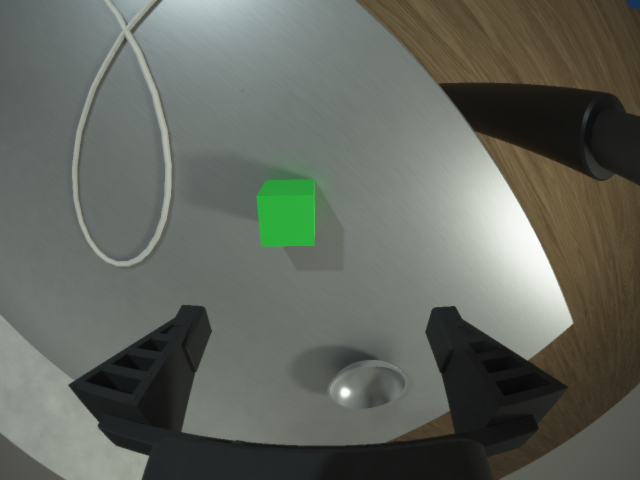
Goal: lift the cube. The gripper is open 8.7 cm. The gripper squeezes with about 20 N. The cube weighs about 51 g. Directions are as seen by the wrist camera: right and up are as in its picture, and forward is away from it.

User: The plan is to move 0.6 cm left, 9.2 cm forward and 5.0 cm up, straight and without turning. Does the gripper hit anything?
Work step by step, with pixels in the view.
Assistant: Path of the gripper's tip: (318, 323) to (310, 213)
Height above the table: 14.4 cm to 4.0 cm
Nothing is in the way.
Answer: No.
